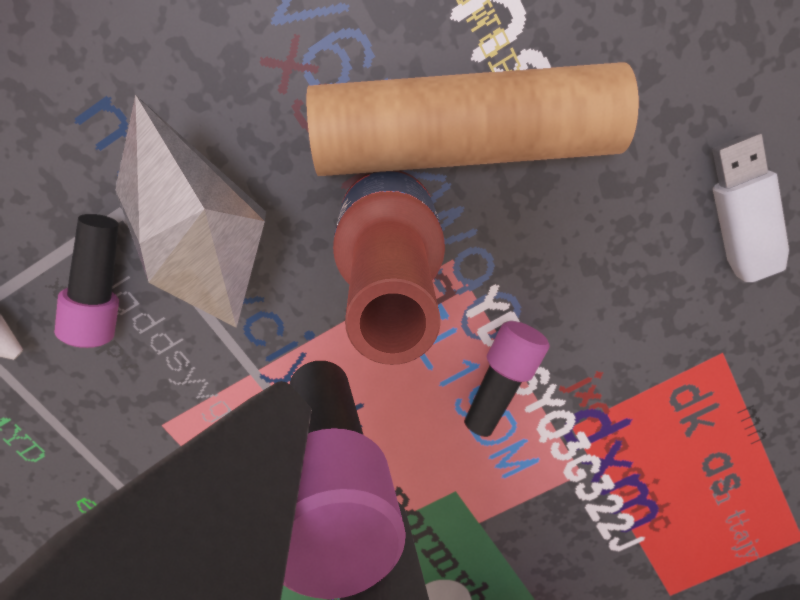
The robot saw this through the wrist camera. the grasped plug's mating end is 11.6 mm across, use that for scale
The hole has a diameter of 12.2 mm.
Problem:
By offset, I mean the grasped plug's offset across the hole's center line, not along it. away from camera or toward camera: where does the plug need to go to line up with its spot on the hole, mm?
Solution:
toward camera, 8.6 mm
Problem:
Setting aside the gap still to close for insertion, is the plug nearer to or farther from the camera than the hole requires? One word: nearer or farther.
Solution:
farther
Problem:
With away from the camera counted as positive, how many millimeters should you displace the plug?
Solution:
-8.6 mm
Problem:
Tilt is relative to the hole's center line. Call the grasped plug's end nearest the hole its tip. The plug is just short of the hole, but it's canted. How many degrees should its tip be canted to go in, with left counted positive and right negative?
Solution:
-8°
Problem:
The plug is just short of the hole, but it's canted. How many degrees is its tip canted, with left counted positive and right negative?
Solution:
+8°
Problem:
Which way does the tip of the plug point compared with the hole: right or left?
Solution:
Left
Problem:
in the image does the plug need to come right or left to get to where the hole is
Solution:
right
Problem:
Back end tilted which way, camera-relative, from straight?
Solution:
Toward the camera.
